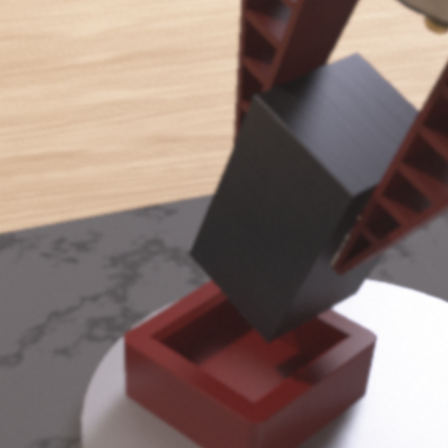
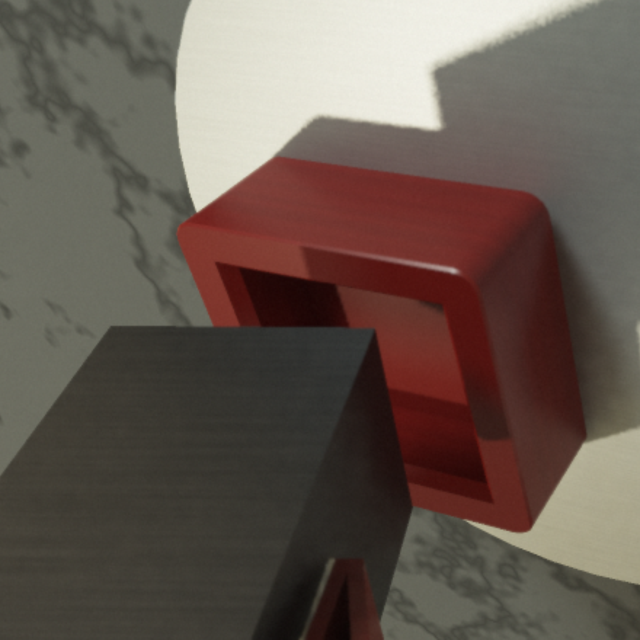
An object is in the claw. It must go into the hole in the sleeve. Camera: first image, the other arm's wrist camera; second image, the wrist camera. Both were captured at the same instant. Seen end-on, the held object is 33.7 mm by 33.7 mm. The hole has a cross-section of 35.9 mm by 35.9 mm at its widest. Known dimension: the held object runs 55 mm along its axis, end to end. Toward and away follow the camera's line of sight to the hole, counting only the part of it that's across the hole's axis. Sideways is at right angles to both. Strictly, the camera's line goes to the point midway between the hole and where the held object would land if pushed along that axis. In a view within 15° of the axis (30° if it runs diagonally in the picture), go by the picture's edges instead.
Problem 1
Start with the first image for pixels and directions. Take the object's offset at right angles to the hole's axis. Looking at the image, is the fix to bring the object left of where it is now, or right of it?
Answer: The fix is to bring it left.

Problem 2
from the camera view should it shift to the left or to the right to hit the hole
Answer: to the left

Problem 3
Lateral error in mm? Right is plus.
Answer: 4.8 mm

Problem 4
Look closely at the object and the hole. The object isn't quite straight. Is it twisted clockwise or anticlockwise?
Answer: clockwise

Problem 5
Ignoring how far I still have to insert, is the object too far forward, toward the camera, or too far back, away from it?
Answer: It's too far back.

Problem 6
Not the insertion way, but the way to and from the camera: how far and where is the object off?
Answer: 6.3 mm too far from the camera

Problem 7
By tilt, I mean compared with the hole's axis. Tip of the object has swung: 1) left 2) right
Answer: 1

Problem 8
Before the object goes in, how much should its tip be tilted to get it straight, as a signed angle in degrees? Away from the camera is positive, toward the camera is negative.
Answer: -13°
